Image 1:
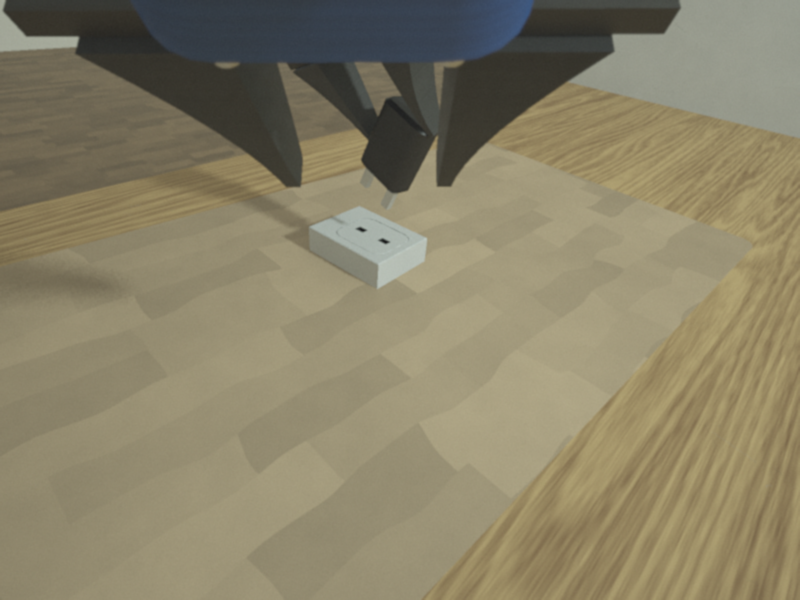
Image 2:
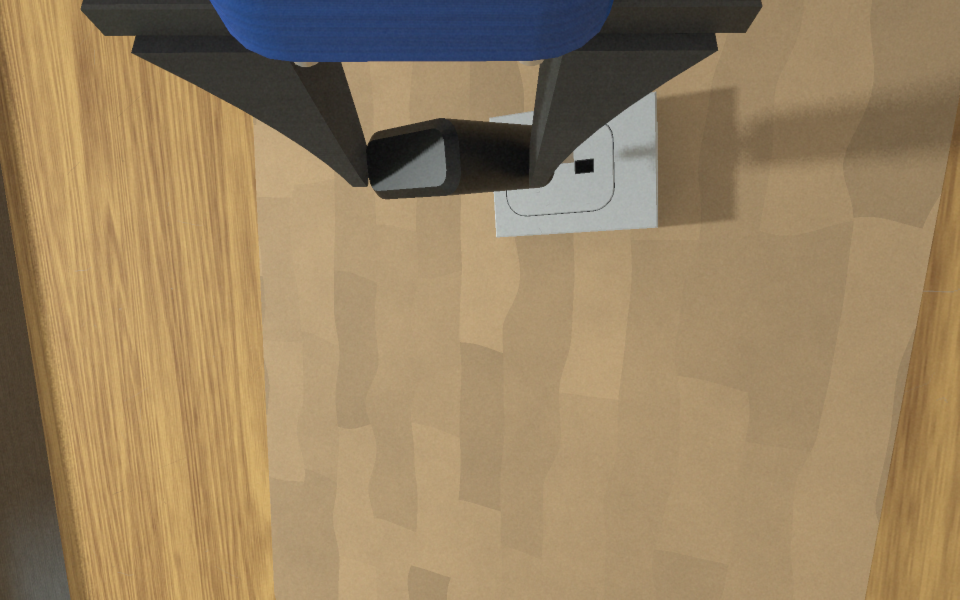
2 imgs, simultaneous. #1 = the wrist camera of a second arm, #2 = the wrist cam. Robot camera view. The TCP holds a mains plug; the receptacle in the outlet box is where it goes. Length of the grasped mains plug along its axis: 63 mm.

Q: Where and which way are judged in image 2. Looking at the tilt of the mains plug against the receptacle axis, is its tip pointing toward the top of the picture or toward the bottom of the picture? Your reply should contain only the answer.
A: Up

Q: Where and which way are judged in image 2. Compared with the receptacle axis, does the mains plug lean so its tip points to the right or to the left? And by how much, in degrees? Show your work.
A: Tip at [539, 160]
50 mm back along its center line: [438, 161]
If it were straight, that would be at [493, 136]
The difference has a component of 59.9 px to the left
At about 3.42 px/mm, that's 59.9 / 3.42 = 17.5 mm
Its rear end leans asin(17.5 / 50) = 20° that way, so its tip points to the right
So: 20 deg right

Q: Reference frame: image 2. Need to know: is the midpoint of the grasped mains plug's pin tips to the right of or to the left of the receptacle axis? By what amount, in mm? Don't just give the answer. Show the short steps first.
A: Tip at [539, 160], receptacle at [557, 169]
Gap along the axis ≈ 29.9 mm
Pushed straight in, it lands at [556, 169]
Its miss has a component of 0.5 px to the left
Scale that way ≈ 2.39 px/mm
Offset = 0.5 / 2.39 = 0.2 mm
So: 0.2 mm left

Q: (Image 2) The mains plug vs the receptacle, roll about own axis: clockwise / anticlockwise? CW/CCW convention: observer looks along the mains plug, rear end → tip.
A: Clockwise

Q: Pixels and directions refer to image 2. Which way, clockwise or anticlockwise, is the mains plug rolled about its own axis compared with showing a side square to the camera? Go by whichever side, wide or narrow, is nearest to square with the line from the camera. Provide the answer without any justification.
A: Anticlockwise
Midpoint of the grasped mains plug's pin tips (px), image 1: [374, 195]
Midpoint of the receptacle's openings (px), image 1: [372, 235]
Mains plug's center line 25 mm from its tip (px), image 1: [388, 165]
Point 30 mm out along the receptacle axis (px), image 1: [374, 195]
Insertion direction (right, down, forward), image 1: [-0.08, 0.80, 0.60]
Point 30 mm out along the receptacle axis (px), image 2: [540, 160]
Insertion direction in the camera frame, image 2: [0.35, -0.14, 0.92]
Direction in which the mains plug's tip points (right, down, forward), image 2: [0.66, -0.22, 0.72]
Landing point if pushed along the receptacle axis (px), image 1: [372, 235]

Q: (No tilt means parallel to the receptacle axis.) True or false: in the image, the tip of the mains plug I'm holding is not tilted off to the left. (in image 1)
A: False

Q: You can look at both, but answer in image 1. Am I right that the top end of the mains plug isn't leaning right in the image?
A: No
